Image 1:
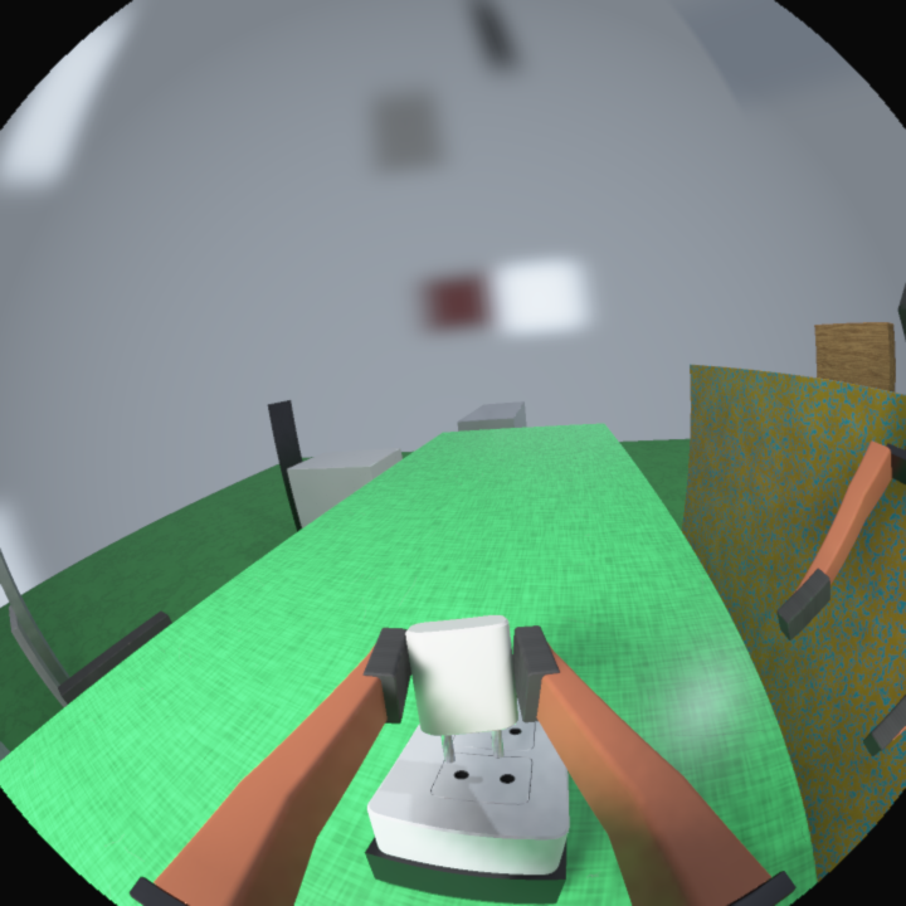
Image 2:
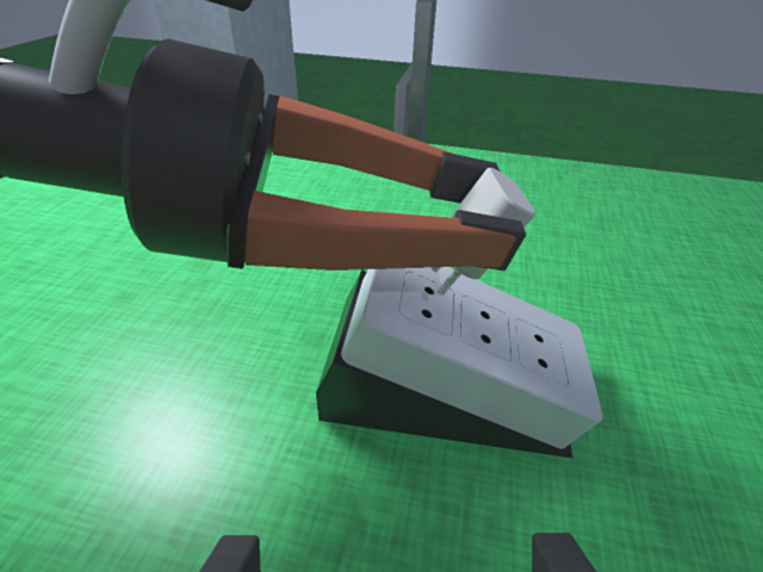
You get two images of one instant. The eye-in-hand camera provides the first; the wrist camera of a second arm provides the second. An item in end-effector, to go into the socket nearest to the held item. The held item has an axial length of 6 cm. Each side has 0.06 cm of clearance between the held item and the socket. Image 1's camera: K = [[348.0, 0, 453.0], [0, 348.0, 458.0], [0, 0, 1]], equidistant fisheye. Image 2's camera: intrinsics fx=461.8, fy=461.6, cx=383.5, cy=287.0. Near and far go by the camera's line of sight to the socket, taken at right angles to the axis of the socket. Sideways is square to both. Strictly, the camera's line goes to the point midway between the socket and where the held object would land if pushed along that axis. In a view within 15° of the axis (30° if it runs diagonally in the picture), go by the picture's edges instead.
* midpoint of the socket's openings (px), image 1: (484, 777)
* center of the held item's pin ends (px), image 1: (474, 759)
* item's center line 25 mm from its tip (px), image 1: (467, 708)
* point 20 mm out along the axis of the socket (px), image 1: (484, 744)
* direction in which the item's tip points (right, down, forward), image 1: [0.12, 0.96, -0.25]
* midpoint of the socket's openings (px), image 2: (428, 301)
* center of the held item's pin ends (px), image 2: (437, 281)
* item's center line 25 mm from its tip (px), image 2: (465, 246)
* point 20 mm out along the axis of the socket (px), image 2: (445, 275)
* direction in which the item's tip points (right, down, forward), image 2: [-0.51, 0.69, 0.51]
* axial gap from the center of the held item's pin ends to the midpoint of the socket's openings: 12 mm
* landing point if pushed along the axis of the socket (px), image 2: (426, 296)
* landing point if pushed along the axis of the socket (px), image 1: (474, 778)
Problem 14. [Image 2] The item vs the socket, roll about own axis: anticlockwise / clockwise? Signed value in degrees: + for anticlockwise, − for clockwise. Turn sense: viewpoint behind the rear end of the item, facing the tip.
+13
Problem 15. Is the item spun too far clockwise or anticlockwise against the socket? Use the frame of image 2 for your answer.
anticlockwise
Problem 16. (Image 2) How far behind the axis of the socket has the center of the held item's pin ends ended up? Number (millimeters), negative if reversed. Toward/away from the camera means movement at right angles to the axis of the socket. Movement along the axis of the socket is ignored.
+3
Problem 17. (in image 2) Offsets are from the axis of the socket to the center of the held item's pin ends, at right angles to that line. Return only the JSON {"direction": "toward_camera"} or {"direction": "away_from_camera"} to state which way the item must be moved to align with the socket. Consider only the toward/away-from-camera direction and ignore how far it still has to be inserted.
{"direction": "toward_camera"}
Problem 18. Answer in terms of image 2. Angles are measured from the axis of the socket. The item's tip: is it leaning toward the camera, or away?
toward
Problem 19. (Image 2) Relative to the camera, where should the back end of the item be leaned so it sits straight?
Toward the camera
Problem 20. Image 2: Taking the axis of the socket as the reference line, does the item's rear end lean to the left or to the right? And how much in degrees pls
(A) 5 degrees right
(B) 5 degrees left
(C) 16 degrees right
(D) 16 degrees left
A
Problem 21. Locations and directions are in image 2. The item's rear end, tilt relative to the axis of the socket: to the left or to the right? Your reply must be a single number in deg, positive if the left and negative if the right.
-5
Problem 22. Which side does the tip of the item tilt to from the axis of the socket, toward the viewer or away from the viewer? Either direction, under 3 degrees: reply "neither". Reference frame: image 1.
toward
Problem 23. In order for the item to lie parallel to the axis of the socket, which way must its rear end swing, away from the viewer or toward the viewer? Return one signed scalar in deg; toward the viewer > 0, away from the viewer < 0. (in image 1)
+8
